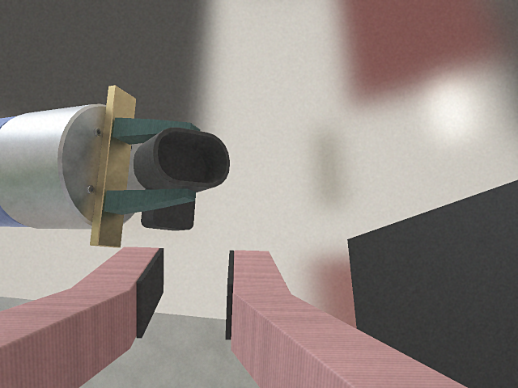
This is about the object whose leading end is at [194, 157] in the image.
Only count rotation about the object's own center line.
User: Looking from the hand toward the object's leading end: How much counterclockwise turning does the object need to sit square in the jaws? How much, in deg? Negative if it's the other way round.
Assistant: 5
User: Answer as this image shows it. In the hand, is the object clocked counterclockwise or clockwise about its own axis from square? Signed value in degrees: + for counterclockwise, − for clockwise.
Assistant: 5
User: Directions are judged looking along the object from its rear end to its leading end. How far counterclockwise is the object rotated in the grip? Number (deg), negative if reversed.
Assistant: -5
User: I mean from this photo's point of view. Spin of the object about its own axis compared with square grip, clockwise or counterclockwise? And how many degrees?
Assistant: 5 deg counterclockwise
